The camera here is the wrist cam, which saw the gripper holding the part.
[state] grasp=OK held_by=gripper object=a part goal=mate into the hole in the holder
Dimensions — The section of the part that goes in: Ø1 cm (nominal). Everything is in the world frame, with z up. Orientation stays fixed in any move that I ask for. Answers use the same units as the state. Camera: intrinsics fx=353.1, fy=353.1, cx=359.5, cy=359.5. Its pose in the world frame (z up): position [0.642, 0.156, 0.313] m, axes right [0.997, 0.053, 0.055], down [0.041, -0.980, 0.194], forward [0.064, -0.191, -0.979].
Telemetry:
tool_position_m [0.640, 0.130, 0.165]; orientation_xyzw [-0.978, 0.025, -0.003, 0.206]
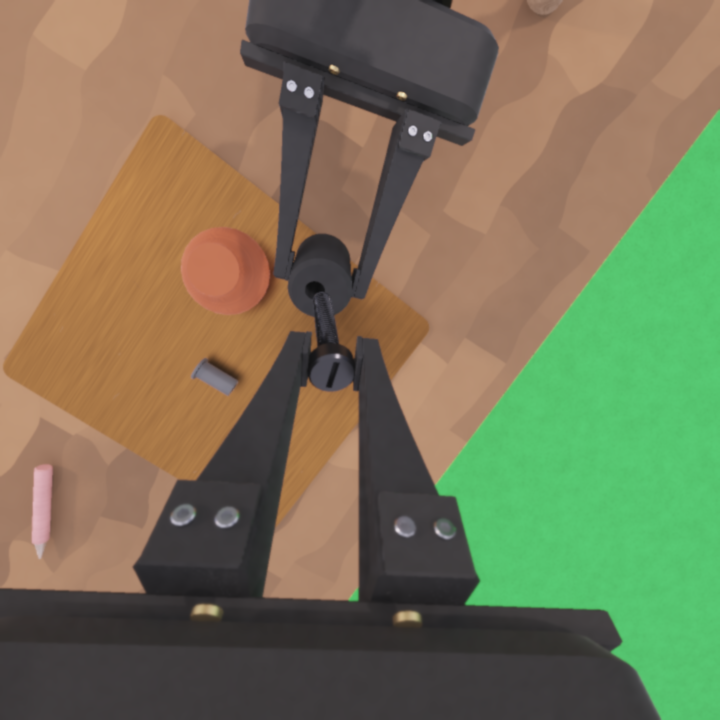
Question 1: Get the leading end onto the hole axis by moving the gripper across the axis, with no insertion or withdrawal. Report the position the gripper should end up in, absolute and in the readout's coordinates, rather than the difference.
[0.636, 0.130, 0.165]
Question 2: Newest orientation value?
[-0.978, 0.025, -0.003, 0.206]
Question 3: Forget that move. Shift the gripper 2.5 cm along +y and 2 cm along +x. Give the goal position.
[0.660, 0.155, 0.165]
